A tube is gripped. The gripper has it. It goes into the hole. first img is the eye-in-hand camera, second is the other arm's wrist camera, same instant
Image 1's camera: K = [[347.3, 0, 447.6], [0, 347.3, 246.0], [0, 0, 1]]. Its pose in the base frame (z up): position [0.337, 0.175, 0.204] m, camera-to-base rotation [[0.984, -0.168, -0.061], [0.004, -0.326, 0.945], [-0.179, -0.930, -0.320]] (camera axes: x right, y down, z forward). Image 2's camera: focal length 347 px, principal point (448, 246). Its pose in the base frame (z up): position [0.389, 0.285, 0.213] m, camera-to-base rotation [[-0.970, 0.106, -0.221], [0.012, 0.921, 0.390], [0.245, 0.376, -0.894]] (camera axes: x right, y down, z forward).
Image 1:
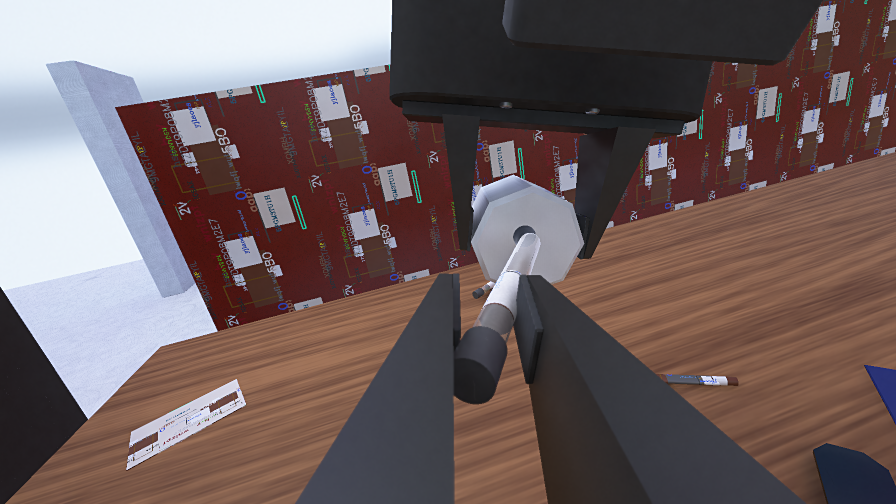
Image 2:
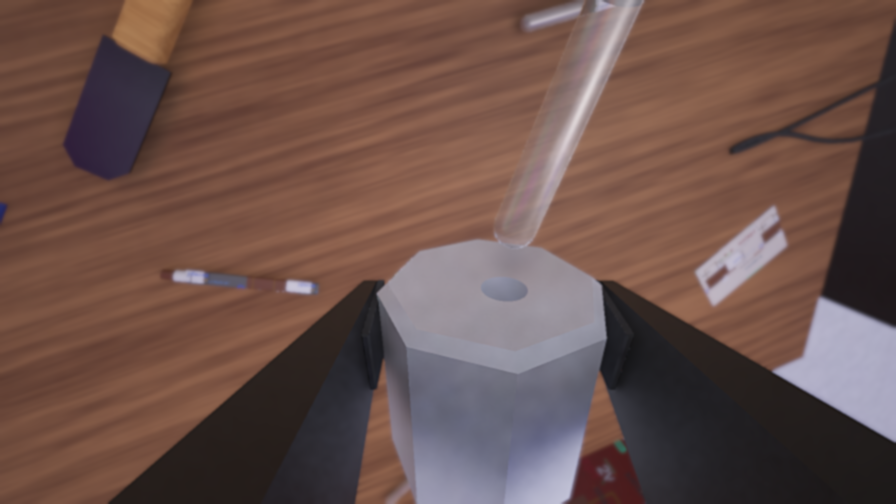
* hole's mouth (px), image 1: (524, 236)
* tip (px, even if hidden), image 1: (531, 240)
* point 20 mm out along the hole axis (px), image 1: (534, 250)
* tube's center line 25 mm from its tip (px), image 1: (521, 261)
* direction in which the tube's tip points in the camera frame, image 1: [0.34, -0.31, 0.89]
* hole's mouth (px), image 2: (504, 288)
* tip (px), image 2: (506, 245)
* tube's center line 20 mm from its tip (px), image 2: (549, 147)
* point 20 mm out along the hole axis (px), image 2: (510, 198)
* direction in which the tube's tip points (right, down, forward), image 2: [-0.32, 0.88, 0.35]
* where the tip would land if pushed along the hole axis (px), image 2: (503, 291)
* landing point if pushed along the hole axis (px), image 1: (525, 233)

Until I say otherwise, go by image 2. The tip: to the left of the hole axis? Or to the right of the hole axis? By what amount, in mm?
0.1 mm left

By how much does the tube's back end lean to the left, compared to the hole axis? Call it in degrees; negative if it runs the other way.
-18

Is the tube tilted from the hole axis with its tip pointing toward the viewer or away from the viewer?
toward

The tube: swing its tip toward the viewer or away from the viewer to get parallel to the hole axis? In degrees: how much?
7° away

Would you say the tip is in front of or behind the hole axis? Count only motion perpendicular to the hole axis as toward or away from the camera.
in front

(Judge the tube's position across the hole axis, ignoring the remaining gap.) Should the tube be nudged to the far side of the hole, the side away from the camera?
Yes

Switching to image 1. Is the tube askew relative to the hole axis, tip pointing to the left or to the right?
right

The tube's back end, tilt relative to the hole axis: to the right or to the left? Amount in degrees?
19° left
